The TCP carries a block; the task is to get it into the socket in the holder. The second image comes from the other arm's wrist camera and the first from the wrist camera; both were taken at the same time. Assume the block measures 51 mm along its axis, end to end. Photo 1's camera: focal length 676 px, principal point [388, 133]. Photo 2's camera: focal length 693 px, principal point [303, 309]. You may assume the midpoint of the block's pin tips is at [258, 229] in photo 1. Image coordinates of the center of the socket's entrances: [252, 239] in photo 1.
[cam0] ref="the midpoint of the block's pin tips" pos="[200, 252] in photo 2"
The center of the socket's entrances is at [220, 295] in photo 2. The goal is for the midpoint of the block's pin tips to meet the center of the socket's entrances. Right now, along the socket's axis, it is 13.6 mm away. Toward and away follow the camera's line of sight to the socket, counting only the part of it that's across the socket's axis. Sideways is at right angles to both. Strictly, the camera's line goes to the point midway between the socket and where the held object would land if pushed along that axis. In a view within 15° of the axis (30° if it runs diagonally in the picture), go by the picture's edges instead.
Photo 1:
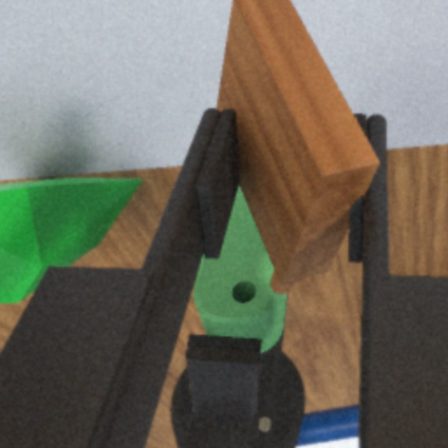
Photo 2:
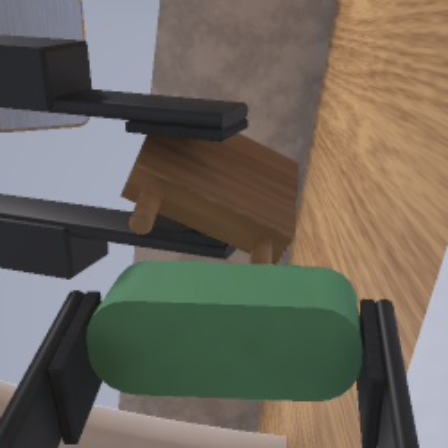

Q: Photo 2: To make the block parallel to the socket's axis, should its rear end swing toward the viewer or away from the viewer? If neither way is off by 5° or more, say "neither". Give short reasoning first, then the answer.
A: Leading end at [200, 252]
50 mm back along its center line: [225, 145]
If it were straight, that would be at [228, 186]
The difference has a component of 39.1 px toward the viewer
At about 3.55 px/mm, that's 39.1 / 3.55 = 11.0 mm
Its rear end leans asin(11.0 / 50) = 13° that way, so its leading end points away from the viewer
So: Away

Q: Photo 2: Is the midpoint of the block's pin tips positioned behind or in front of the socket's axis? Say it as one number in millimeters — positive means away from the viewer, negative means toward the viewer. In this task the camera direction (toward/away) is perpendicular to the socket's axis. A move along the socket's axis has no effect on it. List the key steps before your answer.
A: Photo 2: leading end at [200, 252], socket at [220, 295]
Photo 1: leading end at [258, 229], socket at [252, 239]
Let g be the gap along the axis, d the offset away from photo 2's camera, and s the offset to the right in photo 2
s ≈ -6.6 mm
In photo 2 it looks 7.6 mm out along the axis: 0.44 g - 0.89 d - 0.05 s = 7.6
In photo 1 it looks 1.7 mm out along the axis: 0.53 g - 0.04 d + 0.85 s = 1.7
Solving: g = 13.7 mm, d = -1.4 mm
So: -1.4

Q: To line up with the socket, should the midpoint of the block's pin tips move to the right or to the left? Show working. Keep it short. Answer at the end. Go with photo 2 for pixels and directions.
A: Leading end at [200, 252], socket at [220, 295]
Gap along the axis ≈ 13.6 mm
Pushed straight in, it lands at [190, 278]
Its miss has a component of 34.0 px to the left
Scale that way ≈ 5.12 px/mm
Offset = 34.0 / 5.12 = 6.6 mm
So: Right

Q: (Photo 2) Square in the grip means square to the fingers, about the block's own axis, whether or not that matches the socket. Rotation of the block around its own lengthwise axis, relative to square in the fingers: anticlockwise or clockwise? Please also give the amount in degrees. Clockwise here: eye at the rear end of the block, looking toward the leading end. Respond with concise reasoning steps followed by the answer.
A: Across its leading end, its midline runs from [129, 221] to [267, 282]
Square in the fingers, that would run from [125, 250] to [275, 255]
So it's rolled about 27° anticlockwise
So: Anticlockwise, 27°

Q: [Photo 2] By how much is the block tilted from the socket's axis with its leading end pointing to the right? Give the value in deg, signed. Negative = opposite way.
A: 5

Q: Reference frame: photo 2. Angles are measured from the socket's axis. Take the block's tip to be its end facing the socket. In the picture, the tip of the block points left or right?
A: right

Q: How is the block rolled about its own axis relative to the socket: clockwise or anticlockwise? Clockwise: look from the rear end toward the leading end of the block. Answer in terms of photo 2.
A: Anticlockwise
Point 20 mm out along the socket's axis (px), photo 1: [242, 190]
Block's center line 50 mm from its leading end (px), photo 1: [301, 73]
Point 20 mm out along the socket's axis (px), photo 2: [231, 257]
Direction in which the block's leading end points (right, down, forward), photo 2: [-0.02, 0.64, -0.77]
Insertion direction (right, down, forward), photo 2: [-0.02, 0.44, -0.90]
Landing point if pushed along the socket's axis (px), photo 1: [263, 261]

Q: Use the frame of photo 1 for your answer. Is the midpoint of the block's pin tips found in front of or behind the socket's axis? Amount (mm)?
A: In front, 6.5 mm

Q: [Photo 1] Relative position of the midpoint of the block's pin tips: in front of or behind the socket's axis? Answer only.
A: In front
